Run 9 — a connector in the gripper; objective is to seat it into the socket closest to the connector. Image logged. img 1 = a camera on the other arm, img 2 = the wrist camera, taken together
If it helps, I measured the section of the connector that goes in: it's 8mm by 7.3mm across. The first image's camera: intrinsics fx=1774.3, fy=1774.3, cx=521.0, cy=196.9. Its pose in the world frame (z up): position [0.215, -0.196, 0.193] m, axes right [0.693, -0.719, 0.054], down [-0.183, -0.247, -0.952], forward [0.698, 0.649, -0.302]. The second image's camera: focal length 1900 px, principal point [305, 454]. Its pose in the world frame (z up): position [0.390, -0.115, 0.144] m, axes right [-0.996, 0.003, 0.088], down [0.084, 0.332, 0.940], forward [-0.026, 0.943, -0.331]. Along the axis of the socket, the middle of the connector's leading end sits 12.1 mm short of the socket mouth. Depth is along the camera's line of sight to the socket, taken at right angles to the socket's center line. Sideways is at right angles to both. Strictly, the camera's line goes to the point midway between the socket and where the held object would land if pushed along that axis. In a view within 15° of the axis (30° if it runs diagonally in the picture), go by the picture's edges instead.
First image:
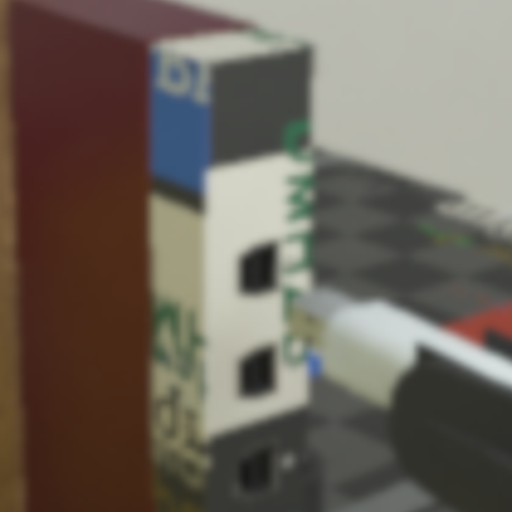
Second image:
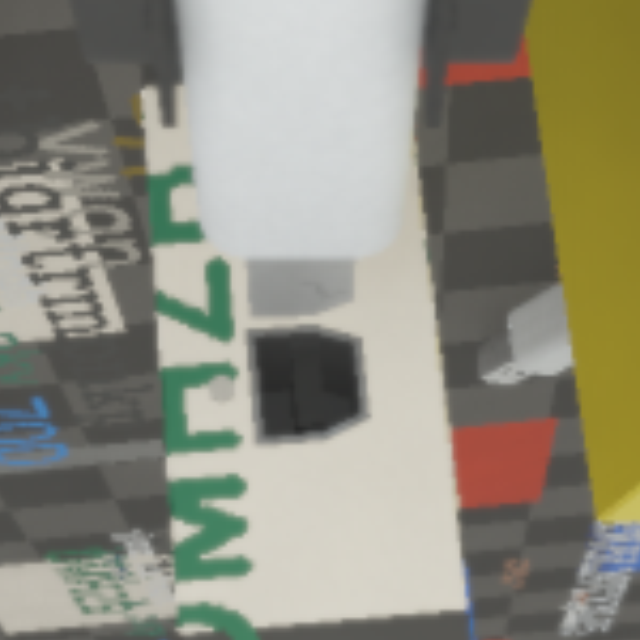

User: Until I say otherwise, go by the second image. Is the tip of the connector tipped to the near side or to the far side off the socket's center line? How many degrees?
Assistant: 2 deg to the near side
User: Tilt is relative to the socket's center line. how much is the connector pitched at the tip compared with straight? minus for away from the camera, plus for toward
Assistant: +2°
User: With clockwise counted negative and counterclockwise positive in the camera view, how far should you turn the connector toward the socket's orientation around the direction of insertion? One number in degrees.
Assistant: +5°
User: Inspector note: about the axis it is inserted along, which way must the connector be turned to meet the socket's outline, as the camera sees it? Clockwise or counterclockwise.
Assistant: counterclockwise
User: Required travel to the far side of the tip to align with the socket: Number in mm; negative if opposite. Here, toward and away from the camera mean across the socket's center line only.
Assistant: -4.1
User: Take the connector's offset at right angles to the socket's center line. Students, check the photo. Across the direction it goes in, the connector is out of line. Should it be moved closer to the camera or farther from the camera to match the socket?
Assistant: Closer
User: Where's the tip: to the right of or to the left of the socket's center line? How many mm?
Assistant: 0.4 mm left
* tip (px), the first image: [305, 314]
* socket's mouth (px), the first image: [258, 270]
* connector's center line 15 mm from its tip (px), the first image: [367, 345]
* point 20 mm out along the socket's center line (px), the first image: [337, 305]
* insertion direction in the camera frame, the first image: [-0.72, -0.25, 0.65]
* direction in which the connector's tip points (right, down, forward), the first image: [-0.71, -0.28, 0.65]
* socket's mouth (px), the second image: [308, 382]
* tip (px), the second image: [301, 267]
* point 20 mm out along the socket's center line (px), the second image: [307, 272]
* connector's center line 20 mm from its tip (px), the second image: [300, 120]
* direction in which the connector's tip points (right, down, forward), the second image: [0.00, 0.36, 0.93]
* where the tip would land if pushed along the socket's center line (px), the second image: [302, 333]
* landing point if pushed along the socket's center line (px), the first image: [258, 293]
